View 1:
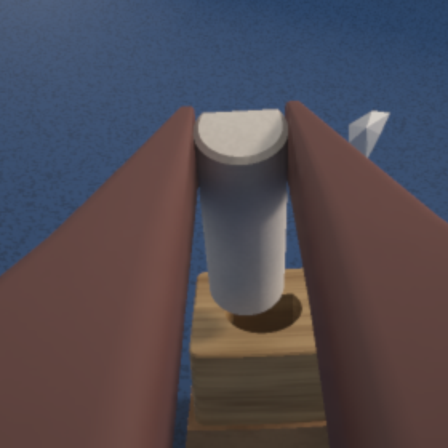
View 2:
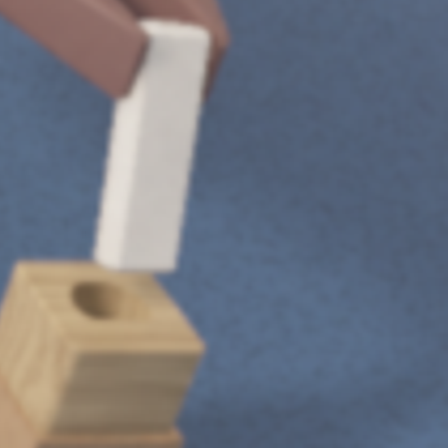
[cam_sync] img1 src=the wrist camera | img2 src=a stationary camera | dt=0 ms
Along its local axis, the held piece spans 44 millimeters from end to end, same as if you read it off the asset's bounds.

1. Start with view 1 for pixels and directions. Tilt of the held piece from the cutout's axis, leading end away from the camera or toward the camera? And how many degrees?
20° away
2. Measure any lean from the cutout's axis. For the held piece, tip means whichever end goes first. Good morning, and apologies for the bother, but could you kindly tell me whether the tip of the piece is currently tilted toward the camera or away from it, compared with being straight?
Away
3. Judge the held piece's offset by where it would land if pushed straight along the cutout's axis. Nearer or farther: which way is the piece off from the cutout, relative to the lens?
Nearer
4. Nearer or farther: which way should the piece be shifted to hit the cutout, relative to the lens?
Farther
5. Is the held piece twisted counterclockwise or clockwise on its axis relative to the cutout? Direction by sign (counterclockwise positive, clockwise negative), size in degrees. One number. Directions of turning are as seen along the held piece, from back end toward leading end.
1
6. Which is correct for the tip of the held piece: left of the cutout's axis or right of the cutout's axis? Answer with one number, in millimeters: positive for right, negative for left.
-3.1
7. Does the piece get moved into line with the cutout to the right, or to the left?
right
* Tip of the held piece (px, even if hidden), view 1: (246, 286)
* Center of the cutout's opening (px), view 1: (263, 308)
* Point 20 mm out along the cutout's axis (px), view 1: (261, 226)
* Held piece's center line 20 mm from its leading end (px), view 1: (244, 225)
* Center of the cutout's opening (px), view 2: (110, 304)
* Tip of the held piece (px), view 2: (133, 267)
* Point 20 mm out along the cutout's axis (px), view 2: (144, 214)
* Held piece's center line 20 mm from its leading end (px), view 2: (149, 161)
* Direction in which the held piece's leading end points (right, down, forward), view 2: [-0.09, 0.96, 0.26]
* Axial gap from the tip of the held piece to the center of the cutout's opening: 7.2 mm
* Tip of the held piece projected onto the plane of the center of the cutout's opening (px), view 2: (121, 299)
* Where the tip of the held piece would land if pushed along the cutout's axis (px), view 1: (247, 314)
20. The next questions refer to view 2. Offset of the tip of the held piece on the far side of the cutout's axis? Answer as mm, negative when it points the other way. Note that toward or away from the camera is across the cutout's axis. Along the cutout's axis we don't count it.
3.2
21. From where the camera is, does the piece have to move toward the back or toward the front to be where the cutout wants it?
front
